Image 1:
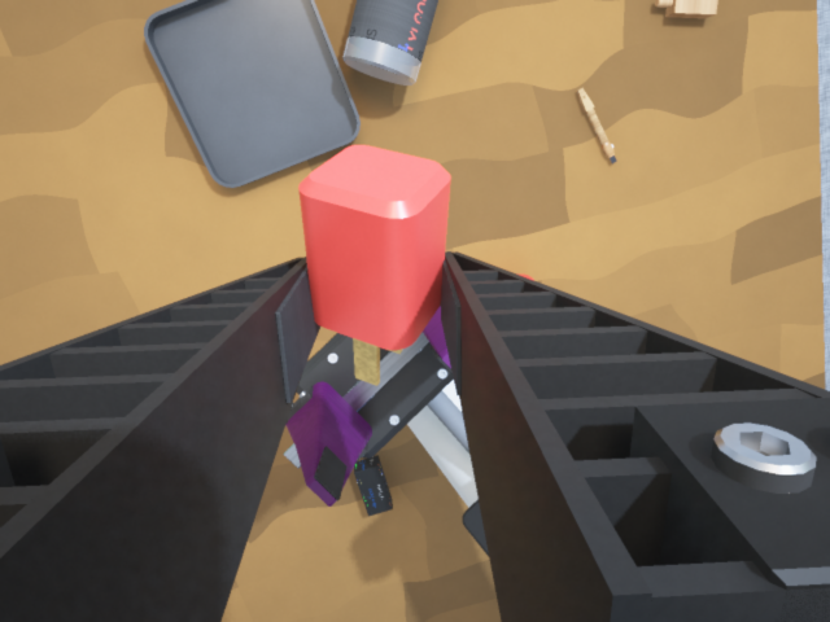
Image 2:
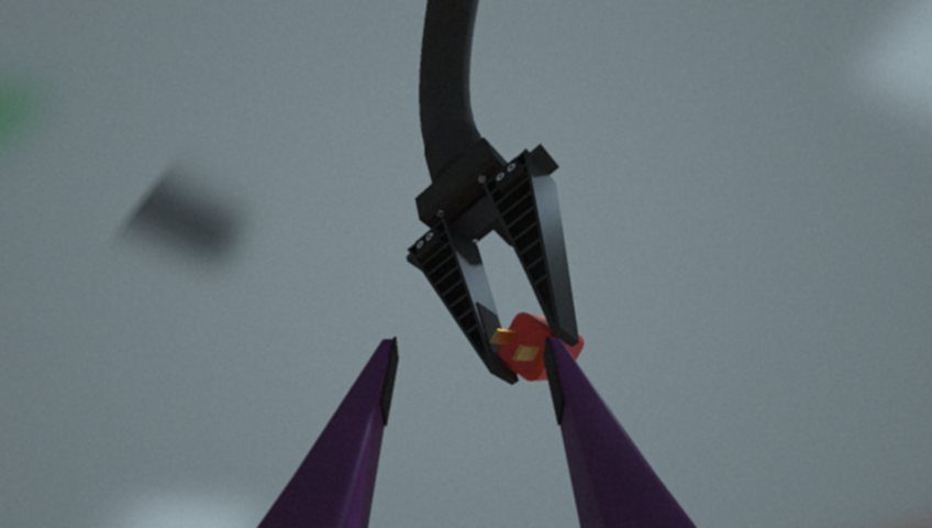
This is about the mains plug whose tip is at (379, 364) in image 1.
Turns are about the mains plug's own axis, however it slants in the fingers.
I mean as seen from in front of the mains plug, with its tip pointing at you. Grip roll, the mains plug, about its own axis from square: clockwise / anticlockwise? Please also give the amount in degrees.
27° anticlockwise
